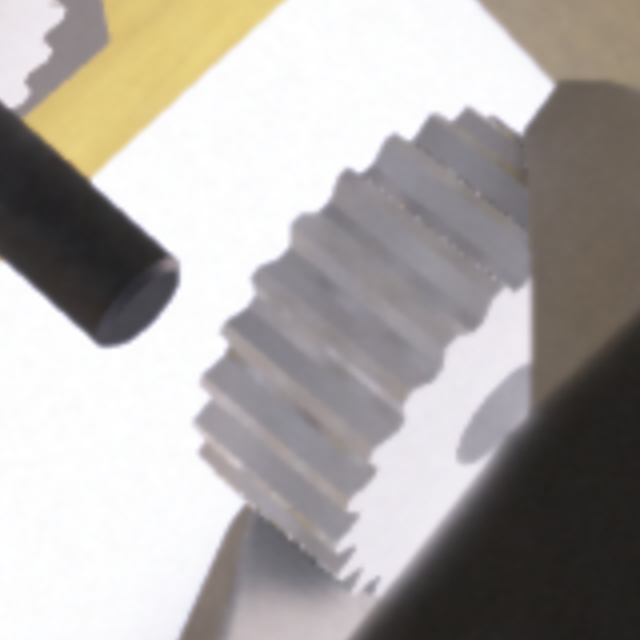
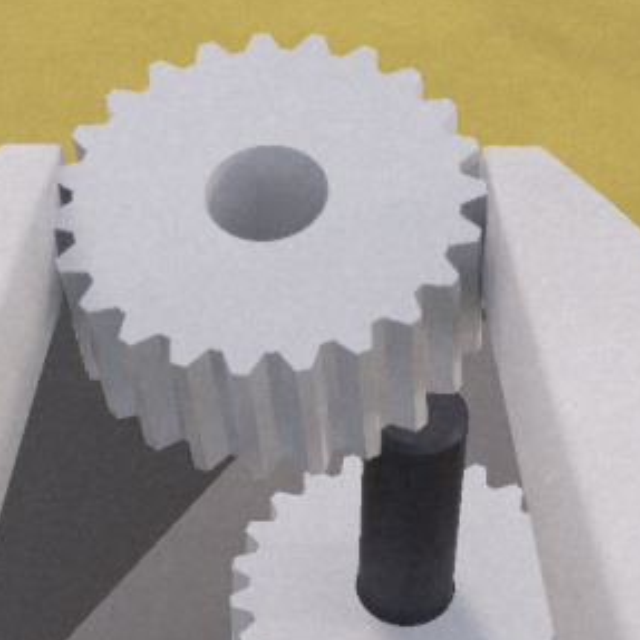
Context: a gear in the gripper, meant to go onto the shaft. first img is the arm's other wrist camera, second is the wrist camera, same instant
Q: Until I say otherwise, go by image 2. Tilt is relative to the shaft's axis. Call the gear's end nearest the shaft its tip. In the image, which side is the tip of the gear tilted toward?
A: Right
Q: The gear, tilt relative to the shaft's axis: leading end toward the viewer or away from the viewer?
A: away
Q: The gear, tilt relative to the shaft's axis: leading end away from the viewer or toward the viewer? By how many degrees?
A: 8° away
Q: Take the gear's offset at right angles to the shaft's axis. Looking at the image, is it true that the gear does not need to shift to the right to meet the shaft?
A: No
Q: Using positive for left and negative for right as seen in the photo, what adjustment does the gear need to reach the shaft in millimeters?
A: -14 mm
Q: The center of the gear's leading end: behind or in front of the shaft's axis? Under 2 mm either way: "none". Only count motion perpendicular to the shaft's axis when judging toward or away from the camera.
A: none
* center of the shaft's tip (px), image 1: (145, 309)
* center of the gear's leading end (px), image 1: (358, 297)
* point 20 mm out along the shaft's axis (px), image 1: (309, 454)
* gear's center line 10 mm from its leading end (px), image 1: (442, 365)
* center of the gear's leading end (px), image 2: (282, 303)
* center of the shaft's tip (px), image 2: (416, 409)
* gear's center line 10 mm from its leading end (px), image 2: (272, 239)
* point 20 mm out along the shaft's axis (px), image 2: (426, 271)
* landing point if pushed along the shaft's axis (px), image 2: (282, 405)
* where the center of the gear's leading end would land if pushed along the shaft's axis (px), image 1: (233, 188)
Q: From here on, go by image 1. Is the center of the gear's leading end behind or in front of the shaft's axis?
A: in front
